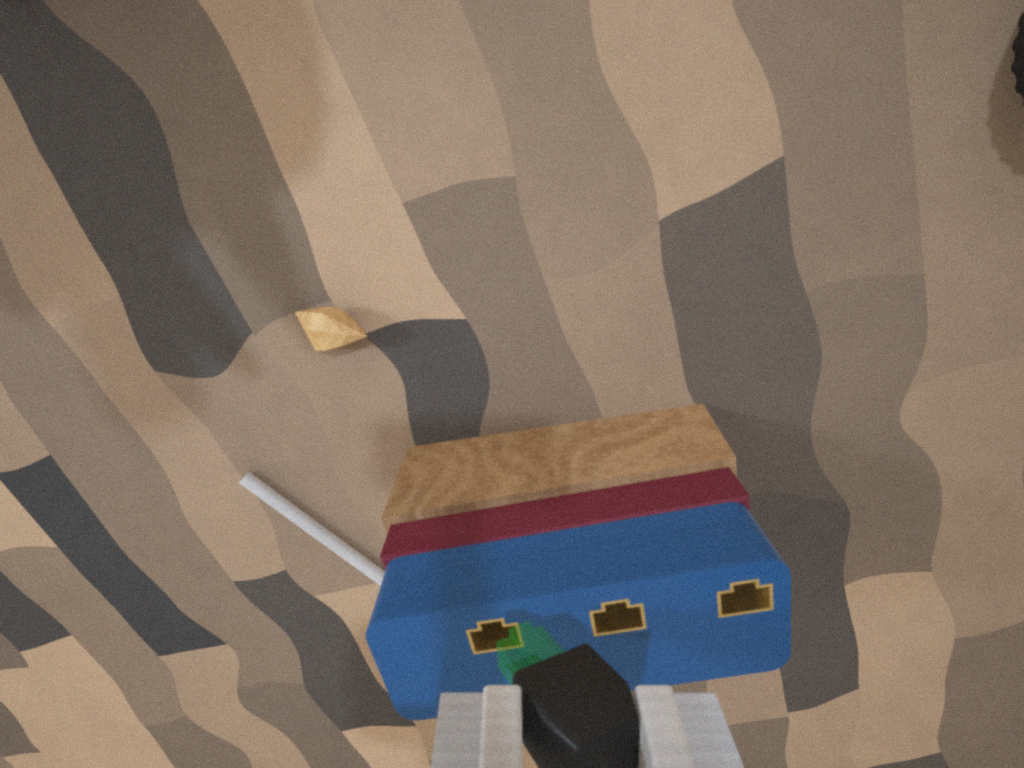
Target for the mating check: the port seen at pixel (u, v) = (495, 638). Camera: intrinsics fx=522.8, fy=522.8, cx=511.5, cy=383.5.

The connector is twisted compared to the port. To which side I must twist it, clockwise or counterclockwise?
Counterclockwise
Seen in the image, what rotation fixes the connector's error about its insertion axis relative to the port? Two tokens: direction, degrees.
anticlockwise 12
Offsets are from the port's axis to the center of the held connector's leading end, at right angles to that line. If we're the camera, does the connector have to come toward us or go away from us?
away from us
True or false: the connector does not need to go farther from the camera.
False
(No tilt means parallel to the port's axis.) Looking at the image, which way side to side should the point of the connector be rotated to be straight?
Right
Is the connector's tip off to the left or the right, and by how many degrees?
The left, 26°
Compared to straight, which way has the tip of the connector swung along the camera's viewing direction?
Away from the camera
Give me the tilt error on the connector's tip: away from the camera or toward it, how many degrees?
Away from the camera, 15°
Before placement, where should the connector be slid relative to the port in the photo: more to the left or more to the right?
It should be slid more to the left.
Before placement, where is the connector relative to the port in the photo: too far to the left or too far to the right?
It's too far to the right.
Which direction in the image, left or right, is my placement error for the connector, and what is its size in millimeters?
Right, 5.9 mm
